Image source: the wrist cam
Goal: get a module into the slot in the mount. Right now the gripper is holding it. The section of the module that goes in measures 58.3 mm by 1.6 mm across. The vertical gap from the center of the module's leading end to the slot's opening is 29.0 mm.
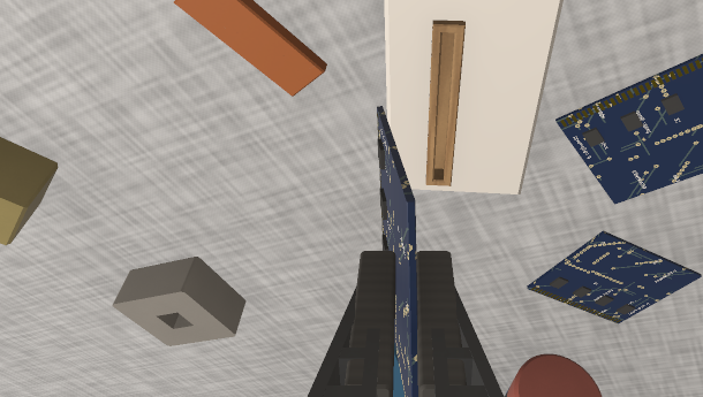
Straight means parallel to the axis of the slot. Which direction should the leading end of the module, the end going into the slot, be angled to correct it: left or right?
right
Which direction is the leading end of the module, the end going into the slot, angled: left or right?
left
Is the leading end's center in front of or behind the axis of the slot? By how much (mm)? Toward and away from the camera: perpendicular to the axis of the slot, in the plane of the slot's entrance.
Behind, 9.2 mm
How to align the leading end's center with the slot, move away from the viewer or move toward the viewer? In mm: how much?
Toward, 9.2 mm
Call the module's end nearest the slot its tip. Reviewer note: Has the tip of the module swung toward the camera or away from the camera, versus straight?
The tip has swung 22° away from the camera.
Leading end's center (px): x=383, y=202
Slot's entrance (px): x=443, y=116
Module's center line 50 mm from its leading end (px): x=411, y=322
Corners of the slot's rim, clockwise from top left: x=442, y=33, x=454, y=34, x=443, y=181, x=433, y=180
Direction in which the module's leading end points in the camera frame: [-0.15, -0.35, 0.93]
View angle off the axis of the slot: 41 deg
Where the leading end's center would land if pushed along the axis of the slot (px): x=392, y=134
